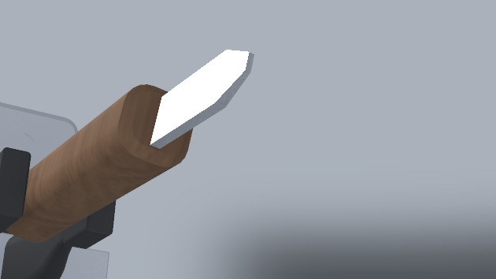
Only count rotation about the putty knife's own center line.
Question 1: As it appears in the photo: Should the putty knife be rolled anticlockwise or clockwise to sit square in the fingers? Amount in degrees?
8 degrees anticlockwise

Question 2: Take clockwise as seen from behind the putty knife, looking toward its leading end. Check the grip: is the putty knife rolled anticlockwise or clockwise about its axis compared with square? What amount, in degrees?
8 degrees anticlockwise

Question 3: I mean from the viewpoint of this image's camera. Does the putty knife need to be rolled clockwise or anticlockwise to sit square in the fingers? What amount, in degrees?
8 degrees anticlockwise
